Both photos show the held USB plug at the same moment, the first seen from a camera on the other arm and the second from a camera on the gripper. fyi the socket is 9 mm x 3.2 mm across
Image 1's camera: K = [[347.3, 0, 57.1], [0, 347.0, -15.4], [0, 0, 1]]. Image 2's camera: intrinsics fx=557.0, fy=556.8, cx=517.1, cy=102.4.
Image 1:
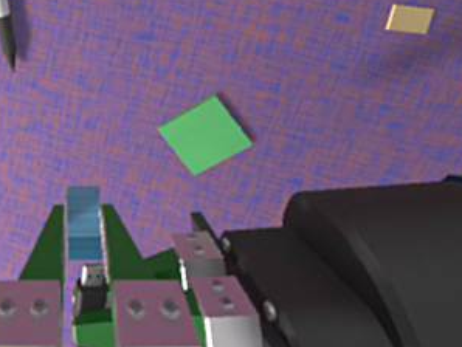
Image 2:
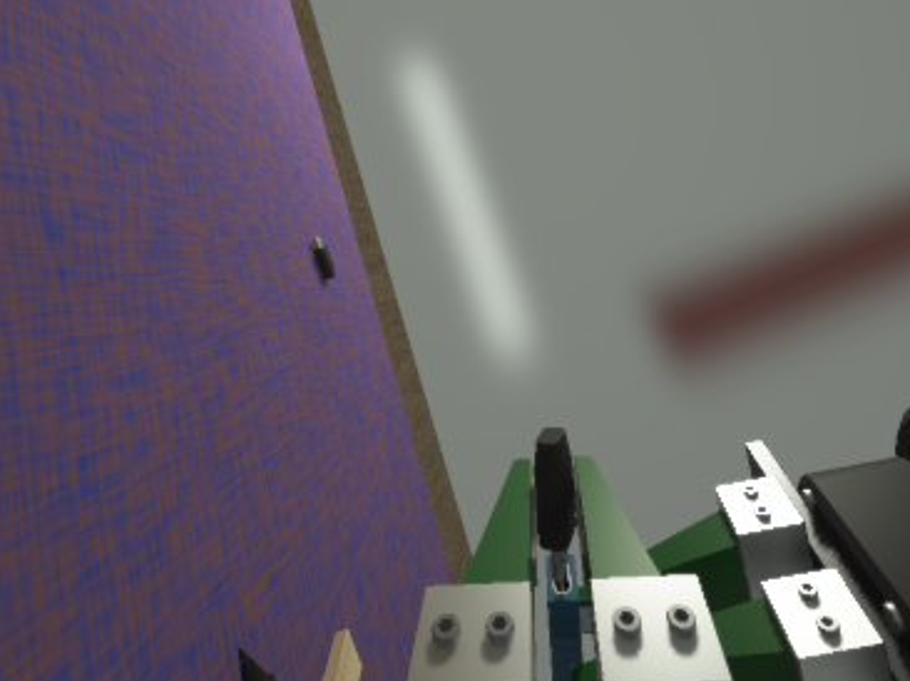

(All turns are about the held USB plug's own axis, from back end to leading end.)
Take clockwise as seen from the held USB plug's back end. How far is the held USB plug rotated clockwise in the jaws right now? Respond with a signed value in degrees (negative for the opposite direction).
15
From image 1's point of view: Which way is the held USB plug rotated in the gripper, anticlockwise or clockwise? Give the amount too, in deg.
15° anticlockwise
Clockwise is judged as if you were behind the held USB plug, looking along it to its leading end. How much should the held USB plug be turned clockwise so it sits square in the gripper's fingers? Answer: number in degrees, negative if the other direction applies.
-15
